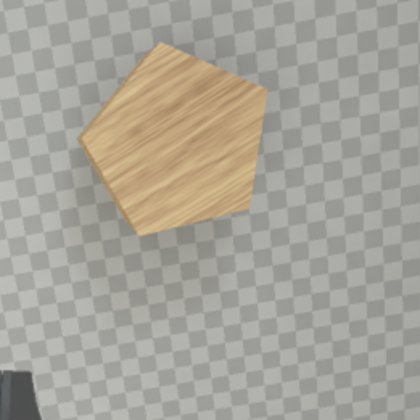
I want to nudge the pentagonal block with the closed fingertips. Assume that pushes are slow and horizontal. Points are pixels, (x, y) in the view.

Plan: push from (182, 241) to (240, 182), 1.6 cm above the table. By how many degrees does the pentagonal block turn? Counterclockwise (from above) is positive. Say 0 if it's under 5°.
18
